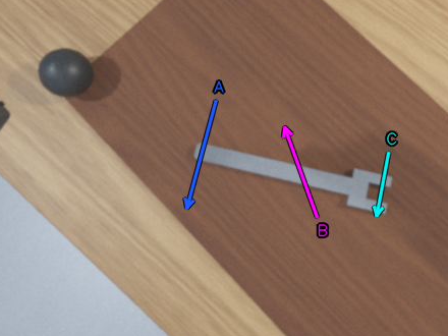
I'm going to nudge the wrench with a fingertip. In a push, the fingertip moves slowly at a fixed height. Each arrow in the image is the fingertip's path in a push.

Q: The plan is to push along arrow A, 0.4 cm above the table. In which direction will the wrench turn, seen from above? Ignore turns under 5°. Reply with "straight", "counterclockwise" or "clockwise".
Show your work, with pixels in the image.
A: The push goes from (215, 101) to (187, 207).
In the image, it goes mostly down.
The center of mass is at (299, 174).
The push's line passes left of the center of mass.
Pushing down, left of the center of mass, turns it counterclockwise.
Answer: counterclockwise
